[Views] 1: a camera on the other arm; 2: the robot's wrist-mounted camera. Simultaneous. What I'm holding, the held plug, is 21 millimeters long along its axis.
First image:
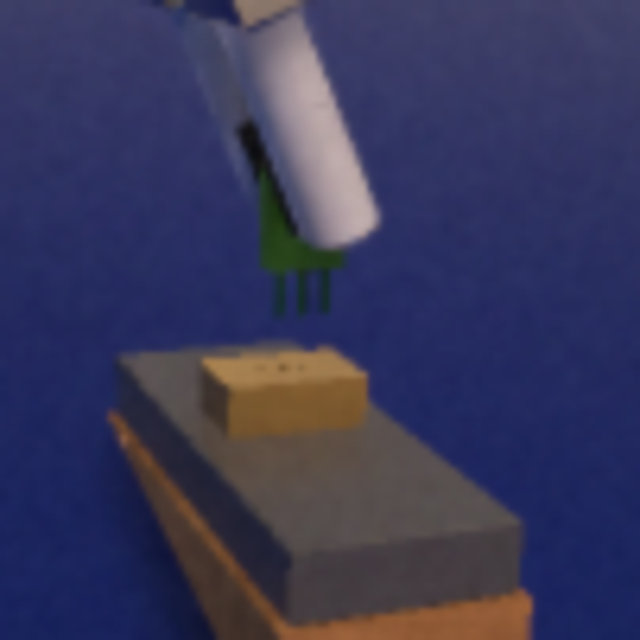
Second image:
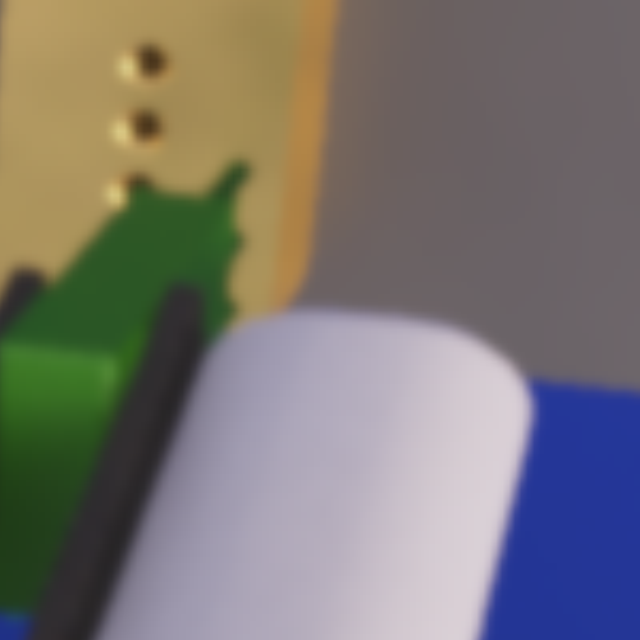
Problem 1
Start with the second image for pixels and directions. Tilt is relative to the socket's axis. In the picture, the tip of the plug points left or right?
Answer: right
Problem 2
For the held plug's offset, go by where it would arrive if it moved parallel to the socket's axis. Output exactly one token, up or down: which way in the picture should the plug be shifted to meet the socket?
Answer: up
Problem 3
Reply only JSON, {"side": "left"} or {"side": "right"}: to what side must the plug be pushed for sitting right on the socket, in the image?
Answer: {"side": "left"}
